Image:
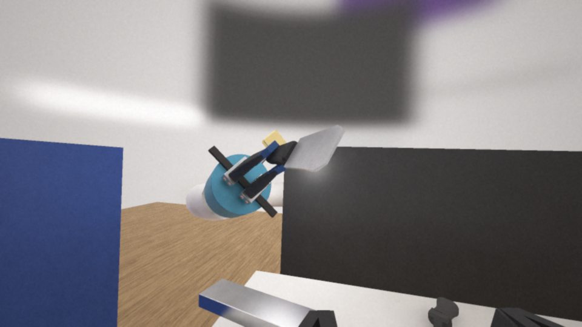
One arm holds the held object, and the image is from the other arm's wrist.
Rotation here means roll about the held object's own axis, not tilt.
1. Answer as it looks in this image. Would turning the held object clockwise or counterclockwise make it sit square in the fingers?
Clockwise
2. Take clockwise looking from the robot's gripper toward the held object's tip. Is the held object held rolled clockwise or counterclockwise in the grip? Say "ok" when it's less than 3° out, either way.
Clockwise
